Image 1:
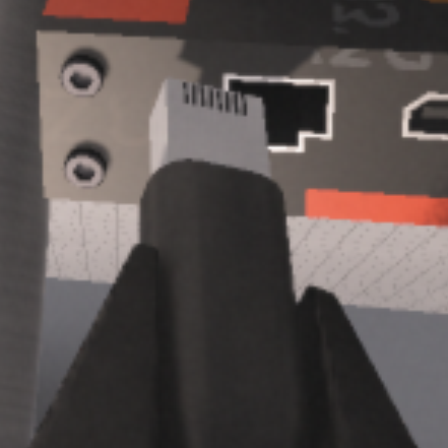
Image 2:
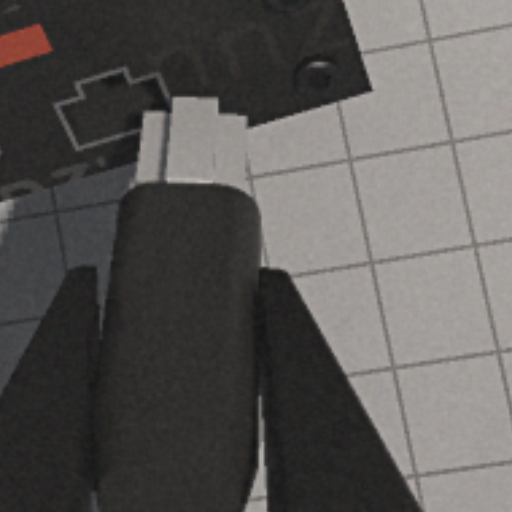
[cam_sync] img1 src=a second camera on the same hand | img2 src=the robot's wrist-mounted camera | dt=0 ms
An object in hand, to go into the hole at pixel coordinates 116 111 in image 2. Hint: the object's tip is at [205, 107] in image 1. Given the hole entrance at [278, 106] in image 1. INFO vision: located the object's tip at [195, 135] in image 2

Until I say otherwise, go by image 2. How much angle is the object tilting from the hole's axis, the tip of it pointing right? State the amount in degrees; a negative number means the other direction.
9
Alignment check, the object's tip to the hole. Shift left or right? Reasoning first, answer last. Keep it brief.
Tip at [195, 135], hole at [116, 111]
Gap along the axis ≈ 5.0 mm
Pushed straight in, it lands at [190, 106]
Its miss has a component of 73.5 px right
Scale that way ≈ 8.55 px/mm
Offset = 73.5 / 8.55 = 8.6 mm
Final answer: left
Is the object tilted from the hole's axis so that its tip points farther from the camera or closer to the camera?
farther
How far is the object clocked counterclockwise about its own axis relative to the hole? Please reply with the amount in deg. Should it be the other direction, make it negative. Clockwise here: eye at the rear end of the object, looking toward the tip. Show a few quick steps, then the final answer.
Across its tip, its midline runs from [144, 133] to [246, 137]
Matched to the hole, that would run from [147, 146] to [244, 125]
So it's rolled about 17° clockwise
Final answer: -17
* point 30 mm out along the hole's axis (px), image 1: [265, 268]
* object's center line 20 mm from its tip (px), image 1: [213, 234]
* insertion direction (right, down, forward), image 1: [0.14, -0.41, 0.90]
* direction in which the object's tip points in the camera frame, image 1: [0.01, -0.54, 0.84]
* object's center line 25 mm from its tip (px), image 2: [184, 288]
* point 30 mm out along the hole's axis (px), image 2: [140, 314]
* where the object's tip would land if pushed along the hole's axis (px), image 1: [209, 84]
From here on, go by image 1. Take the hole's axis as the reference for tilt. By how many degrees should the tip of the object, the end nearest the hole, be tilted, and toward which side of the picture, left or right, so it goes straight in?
8° to the right
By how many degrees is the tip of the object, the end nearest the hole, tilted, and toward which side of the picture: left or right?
8° to the left
